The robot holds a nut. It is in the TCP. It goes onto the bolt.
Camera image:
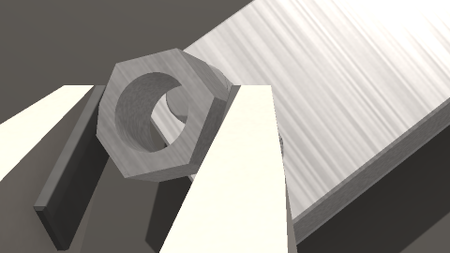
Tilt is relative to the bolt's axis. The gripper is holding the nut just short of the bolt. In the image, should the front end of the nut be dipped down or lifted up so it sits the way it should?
down
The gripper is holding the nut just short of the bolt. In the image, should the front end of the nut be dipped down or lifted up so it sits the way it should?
down
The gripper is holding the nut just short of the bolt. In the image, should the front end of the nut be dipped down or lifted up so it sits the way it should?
down
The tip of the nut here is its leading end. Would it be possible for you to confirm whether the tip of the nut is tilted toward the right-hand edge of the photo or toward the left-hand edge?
It is tilted toward the right-hand edge.
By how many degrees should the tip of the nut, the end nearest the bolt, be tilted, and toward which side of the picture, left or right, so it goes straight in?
8.3° to the left
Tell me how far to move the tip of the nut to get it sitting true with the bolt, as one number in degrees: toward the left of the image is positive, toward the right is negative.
8.3°
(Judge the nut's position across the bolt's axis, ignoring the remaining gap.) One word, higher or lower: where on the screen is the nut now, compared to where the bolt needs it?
lower
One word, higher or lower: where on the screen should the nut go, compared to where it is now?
higher
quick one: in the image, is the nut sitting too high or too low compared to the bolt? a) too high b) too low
b
